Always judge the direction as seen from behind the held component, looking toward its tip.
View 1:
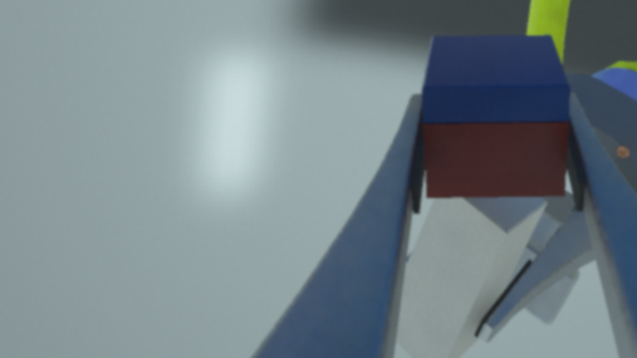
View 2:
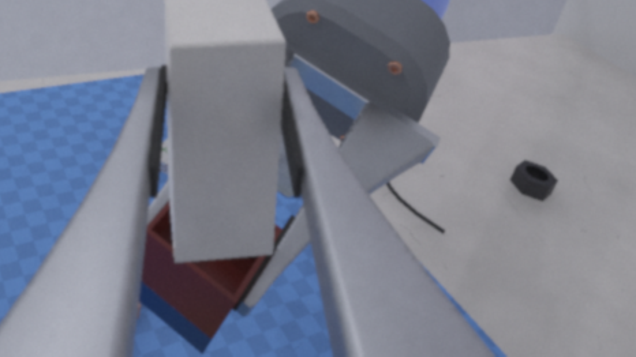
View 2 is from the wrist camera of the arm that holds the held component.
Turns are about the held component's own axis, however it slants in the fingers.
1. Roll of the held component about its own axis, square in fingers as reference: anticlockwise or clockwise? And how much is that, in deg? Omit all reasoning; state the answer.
Anticlockwise, 6 degrees
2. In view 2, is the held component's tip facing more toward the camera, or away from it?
Away
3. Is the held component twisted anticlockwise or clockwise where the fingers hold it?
Anticlockwise
